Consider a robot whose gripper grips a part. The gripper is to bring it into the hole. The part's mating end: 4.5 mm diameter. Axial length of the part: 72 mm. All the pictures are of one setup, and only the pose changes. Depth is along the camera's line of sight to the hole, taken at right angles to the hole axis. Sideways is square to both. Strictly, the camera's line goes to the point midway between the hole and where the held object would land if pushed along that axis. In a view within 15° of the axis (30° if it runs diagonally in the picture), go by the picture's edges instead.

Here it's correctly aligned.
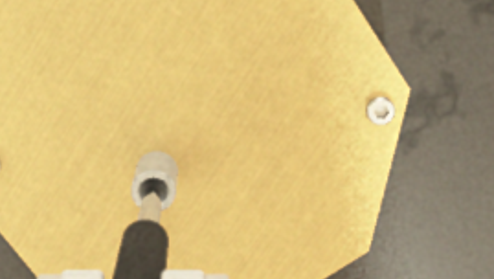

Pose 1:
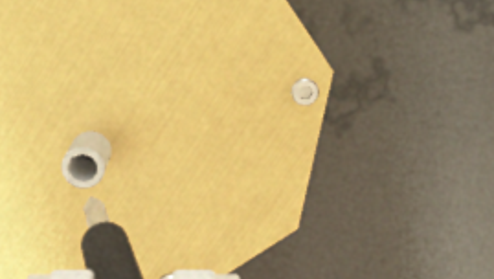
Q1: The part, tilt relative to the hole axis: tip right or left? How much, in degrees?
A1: Left, 13°
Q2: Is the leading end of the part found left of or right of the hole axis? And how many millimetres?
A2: Right, 4 mm
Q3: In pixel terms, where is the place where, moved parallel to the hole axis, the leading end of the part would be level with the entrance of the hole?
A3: (97, 181)
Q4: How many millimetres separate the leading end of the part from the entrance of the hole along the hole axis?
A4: 10 mm

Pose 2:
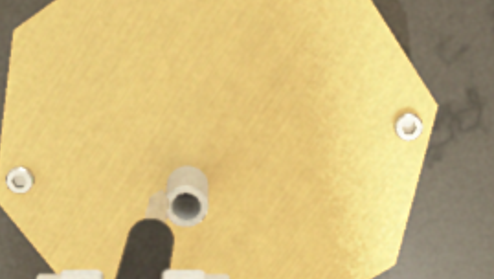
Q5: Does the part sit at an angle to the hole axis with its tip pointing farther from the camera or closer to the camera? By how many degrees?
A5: Closer, 1°
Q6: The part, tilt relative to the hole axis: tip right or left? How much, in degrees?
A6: Right, 2°
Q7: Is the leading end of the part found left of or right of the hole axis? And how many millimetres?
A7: Left, 6 mm
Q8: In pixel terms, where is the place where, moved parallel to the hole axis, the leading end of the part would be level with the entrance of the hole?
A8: (162, 186)
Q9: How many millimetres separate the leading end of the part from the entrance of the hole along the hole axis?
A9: 3 mm

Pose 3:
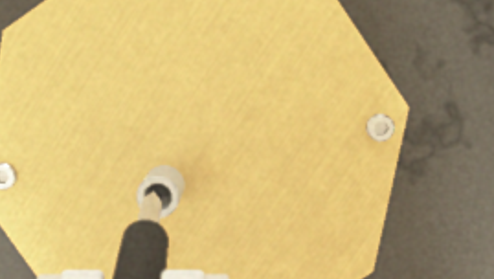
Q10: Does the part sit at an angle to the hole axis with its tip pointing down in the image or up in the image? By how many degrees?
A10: Up, 9°
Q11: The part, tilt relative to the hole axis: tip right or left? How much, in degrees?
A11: Left, 4°
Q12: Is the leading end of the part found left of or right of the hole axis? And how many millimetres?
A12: 0 mm
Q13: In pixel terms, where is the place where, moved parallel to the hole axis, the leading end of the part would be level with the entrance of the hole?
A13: (157, 186)
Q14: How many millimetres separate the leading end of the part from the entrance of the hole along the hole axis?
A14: Can't tell exactly from nearly end-on: probably 0 to 16 mm. A side view would help.

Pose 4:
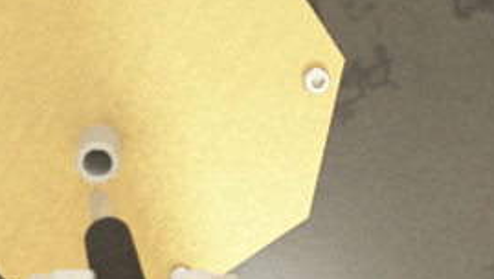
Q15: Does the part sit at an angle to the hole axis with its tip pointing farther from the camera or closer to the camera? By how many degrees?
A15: 0°
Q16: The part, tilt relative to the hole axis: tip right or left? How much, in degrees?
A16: Left, 8°
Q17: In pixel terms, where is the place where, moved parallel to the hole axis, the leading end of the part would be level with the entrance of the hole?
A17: (97, 177)
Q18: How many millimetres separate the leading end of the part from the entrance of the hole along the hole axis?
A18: 6 mm

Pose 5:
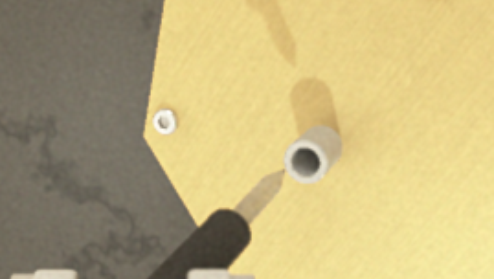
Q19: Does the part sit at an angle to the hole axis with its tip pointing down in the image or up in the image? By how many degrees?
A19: Up, 10°
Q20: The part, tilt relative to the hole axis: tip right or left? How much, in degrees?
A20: Right, 6°
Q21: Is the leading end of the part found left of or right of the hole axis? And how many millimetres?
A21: Left, 2 mm
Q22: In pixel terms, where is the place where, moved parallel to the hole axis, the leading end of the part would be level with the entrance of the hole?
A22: (295, 160)
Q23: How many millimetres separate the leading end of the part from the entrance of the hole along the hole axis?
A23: 8 mm

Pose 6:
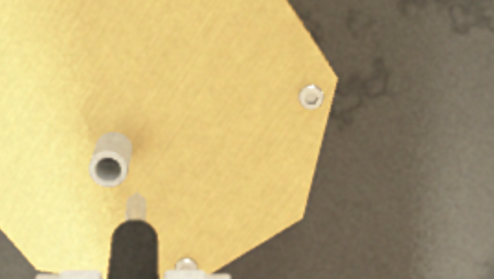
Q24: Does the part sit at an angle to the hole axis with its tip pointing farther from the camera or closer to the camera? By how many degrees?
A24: Farther, 5°
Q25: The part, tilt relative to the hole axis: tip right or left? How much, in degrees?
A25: Left, 2°
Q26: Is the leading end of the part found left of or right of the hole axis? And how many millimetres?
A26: Right, 8 mm
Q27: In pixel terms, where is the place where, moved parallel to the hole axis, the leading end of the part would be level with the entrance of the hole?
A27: (144, 149)
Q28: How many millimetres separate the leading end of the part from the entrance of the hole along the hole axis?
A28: 25 mm

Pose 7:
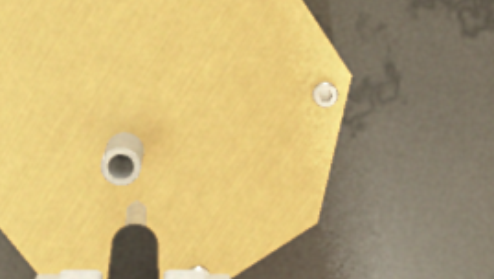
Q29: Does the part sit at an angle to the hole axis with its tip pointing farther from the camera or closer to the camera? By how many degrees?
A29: Farther, 2°
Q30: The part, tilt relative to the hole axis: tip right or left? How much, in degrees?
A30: Left, 2°
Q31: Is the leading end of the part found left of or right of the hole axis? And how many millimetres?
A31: Right, 6 mm
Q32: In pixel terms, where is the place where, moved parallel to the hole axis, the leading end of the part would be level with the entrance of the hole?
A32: (142, 170)
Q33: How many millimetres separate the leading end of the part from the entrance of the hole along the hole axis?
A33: 22 mm
